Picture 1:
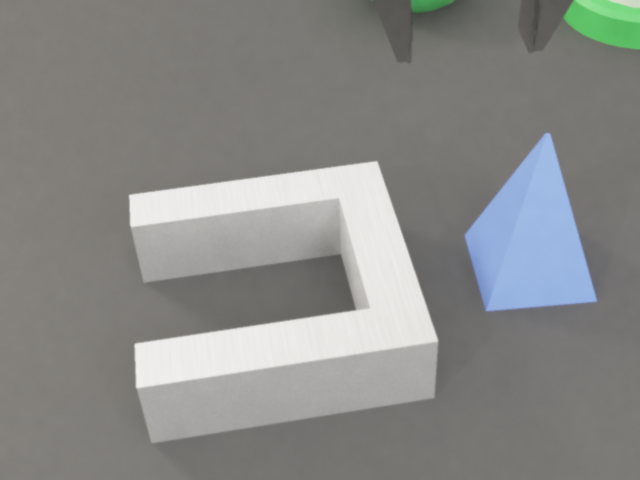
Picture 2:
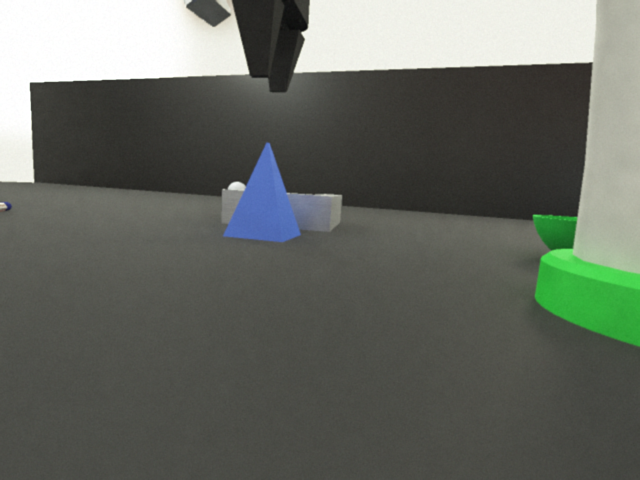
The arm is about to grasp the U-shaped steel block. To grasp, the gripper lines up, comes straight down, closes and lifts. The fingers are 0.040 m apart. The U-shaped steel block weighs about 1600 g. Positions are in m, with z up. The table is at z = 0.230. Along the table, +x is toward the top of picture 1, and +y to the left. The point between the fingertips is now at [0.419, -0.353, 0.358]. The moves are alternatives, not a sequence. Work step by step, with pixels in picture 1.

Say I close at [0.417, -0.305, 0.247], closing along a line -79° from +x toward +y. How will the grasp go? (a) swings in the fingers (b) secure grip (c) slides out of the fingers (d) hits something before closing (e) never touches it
Open fingertips: [289, 287] and [382, 271]
Their height above the table: 0.017 m
Way in: a finger hits the U-shaped steel block at [379, 231].
Answer: d

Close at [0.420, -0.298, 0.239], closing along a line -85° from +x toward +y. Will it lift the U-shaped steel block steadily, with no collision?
Open fingertips: [273, 293] and [366, 284]
Their height above the table: 0.009 m
Way in: a finger hits the U-shaped steel block at [364, 231].
Answer: No

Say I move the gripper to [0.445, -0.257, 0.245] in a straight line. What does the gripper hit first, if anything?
Path of the gripper's tip: [465, 46] to [227, 240]
Height above the table: 0.128 m to 0.015 m
After 0.126 m, a finger hits the U-shaped steel block at [303, 199].
Answer: The U-shaped steel block
